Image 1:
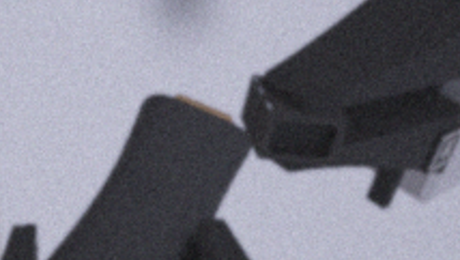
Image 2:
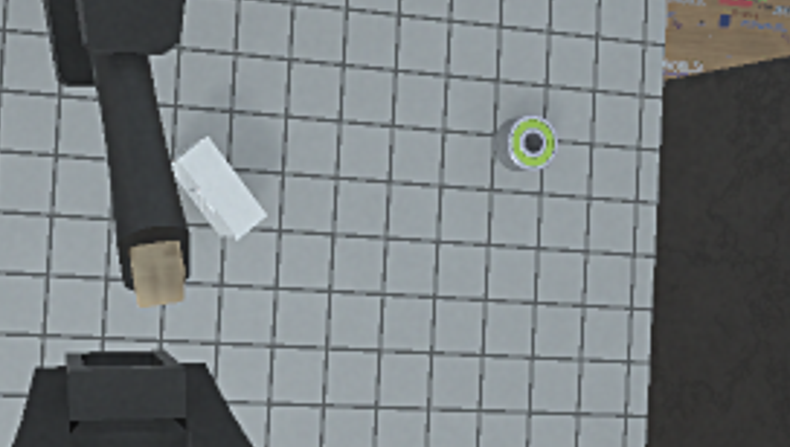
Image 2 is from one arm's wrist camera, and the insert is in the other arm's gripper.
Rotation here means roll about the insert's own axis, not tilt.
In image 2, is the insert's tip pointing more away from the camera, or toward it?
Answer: Toward
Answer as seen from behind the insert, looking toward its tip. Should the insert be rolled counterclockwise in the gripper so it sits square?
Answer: Yes
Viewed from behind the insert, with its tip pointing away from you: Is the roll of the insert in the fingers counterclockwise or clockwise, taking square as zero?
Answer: Clockwise
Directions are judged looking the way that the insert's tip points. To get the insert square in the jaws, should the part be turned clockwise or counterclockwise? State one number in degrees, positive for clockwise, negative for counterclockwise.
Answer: -13
